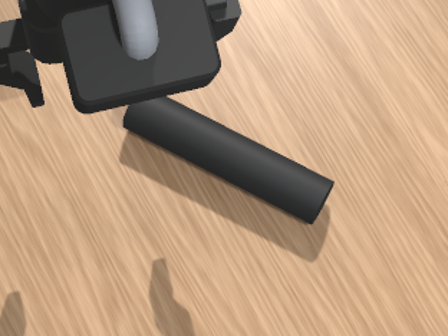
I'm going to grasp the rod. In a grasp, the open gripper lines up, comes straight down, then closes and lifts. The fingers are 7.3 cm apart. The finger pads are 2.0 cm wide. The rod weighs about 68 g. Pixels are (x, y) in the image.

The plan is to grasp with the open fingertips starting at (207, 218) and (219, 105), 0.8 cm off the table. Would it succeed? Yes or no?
Yes
